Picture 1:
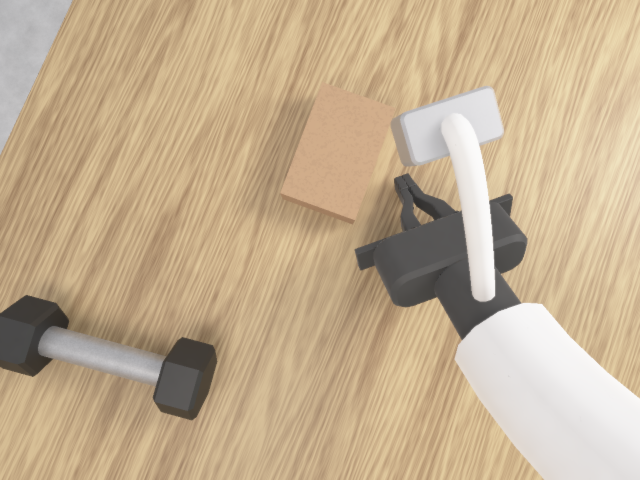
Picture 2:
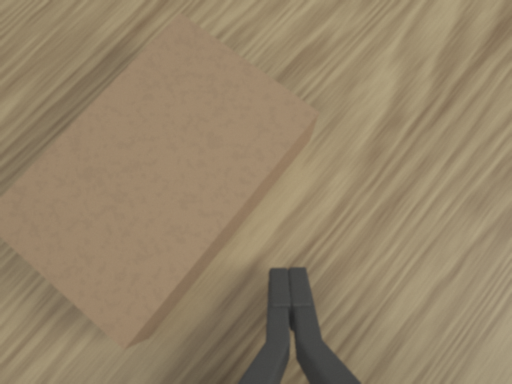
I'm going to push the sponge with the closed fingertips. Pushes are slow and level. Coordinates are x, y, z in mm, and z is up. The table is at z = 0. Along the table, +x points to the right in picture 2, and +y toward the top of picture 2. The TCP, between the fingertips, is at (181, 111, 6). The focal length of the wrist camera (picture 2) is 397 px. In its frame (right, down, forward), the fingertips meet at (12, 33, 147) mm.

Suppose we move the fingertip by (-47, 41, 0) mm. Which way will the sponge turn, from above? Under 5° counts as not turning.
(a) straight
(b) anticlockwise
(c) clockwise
a

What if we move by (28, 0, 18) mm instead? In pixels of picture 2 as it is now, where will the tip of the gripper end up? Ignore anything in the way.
(375, 280)
